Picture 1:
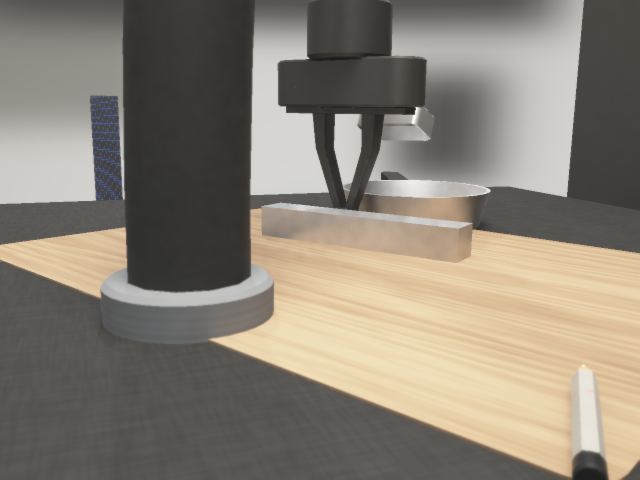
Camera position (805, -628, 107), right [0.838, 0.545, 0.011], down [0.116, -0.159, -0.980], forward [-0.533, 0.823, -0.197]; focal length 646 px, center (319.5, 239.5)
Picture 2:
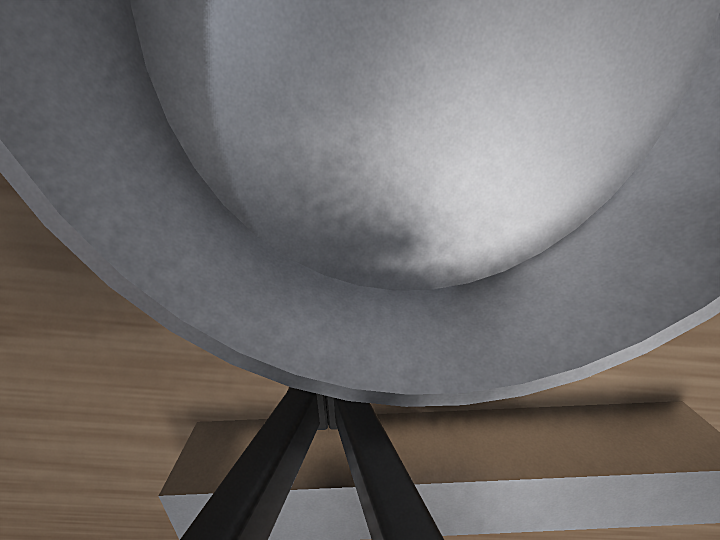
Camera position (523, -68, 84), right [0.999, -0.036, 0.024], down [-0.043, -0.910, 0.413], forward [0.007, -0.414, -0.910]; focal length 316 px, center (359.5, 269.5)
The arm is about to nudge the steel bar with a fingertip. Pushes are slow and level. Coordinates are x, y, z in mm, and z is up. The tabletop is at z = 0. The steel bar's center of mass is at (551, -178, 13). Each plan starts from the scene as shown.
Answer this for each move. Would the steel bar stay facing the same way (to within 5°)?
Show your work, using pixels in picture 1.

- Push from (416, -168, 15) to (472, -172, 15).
Center of mass: (359, 229)
Path: (239, 209) to (284, 216)
Looking along the push, its line passes 1 mm left of the center of mass.
That leaves almost no lever to turn it.
Answer: Yes.

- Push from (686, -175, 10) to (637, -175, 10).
Center of mass: (359, 229)
Path: (527, 252) to (461, 244)
Looking along the push, its line passes 4 mm right of the center of mass.
That leaves almost no lever to turn it.
Answer: Yes.

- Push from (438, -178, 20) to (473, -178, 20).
Center of mass: (359, 229)
Path: (250, 208) to (281, 212)
The line of the push goes through the center of mass.
That leaves almost no lever to turn it.
Answer: Yes.

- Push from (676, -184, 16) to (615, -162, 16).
Center of mass: (359, 229)
Path: (510, 245) to (440, 230)
Looking along the push, its line passes 37 mm right of the center of mass.
Pushing on the right turns it counterclockwise.
Answer: No.

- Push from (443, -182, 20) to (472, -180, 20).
Center of mass: (359, 229)
Path: (251, 209) to (278, 212)
Looking along the push, its line passes 3 mm left of the center of mass.
That leaves almost no lever to turn it.
Answer: Yes.

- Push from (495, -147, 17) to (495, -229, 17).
Center of mass: (359, 229)
Path: (322, 213) to (265, 226)
Looking along the push, its line passes 56 mm right of the center of mass.
Pushing on the right turns it counterclockwise.
Answer: No.
